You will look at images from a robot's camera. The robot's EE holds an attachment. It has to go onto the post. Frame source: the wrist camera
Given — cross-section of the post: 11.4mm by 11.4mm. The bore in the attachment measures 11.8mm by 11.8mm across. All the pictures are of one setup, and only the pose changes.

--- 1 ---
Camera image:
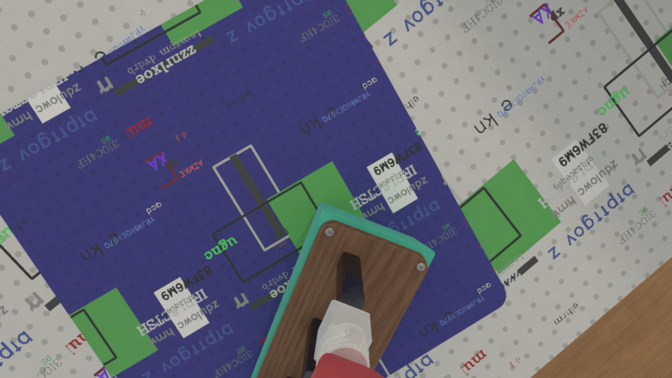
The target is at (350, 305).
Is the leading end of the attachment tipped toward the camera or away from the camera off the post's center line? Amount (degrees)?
away, 3.0°
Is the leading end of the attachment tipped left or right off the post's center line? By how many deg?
right, 1.4°
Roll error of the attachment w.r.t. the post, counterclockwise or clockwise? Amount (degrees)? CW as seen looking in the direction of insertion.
0.0°
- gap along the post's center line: 14 mm

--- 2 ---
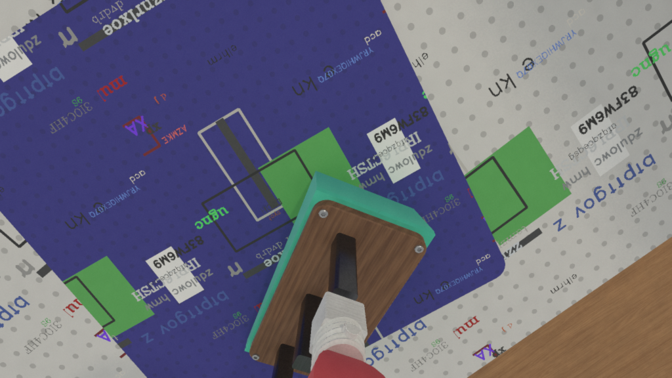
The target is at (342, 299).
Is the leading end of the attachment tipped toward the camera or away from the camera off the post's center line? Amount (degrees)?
away, 9.5°
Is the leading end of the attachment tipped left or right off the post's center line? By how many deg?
left, 1.4°
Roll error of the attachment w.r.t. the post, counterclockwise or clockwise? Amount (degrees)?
counterclockwise, 0.8°
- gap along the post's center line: 9 mm

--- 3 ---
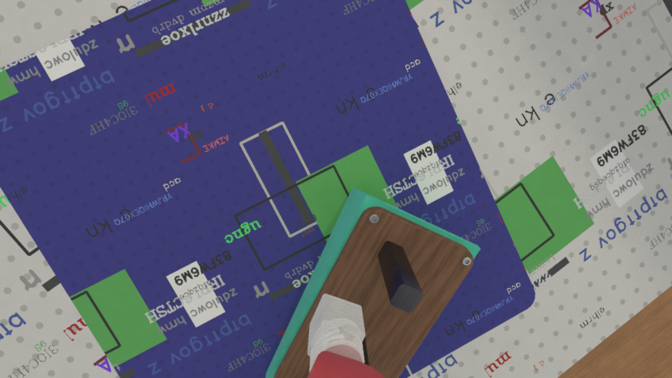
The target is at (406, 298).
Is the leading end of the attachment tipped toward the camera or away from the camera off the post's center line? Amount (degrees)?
0.0°
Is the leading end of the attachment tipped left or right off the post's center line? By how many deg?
0.0°
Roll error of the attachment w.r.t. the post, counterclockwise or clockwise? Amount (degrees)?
counterclockwise, 4.0°
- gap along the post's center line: 1 mm

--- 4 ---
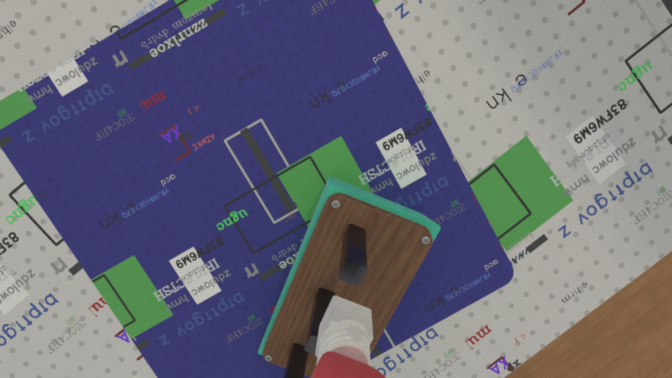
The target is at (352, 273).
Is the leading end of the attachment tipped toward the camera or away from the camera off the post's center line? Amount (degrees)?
away, 3.5°
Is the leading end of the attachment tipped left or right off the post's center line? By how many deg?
left, 0.5°
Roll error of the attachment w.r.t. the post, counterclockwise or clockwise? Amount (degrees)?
0.0°
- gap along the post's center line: 23 mm

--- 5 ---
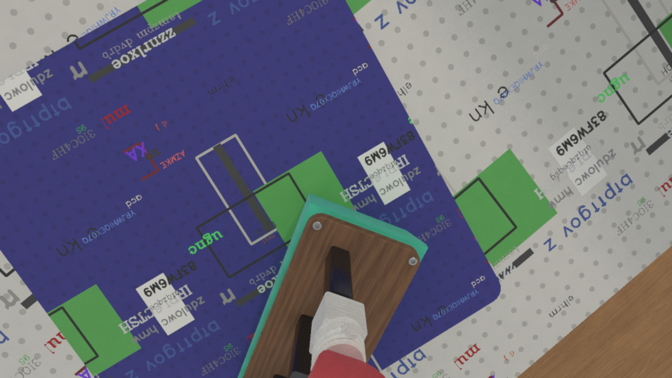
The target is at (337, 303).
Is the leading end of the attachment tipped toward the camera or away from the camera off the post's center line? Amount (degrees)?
0.0°
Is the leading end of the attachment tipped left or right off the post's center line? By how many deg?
0.0°
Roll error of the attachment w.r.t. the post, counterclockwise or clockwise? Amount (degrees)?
0.0°
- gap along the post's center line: 7 mm

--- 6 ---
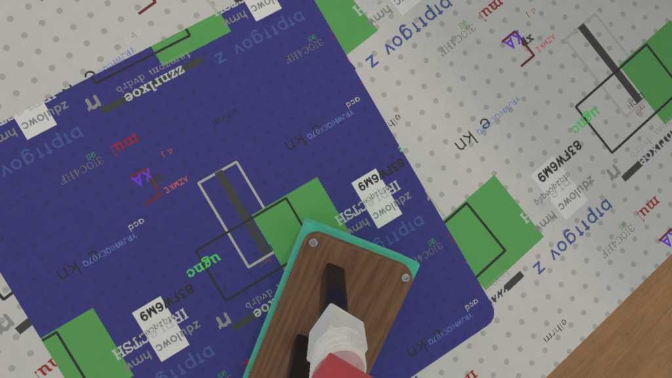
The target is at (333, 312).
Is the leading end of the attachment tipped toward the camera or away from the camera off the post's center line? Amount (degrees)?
0.0°
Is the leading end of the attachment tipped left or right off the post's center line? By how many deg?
0.0°
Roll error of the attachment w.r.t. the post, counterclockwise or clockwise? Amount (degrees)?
clockwise, 11.7°
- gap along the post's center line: 11 mm

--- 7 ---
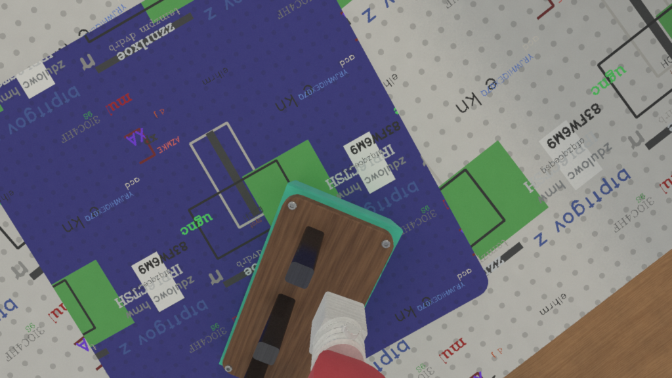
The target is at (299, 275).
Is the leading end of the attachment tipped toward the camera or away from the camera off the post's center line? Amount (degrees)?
toward, 0.7°
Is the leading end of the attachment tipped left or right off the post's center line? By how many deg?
left, 4.8°
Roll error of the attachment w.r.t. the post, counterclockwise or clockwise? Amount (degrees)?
0.0°
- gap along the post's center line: 14 mm
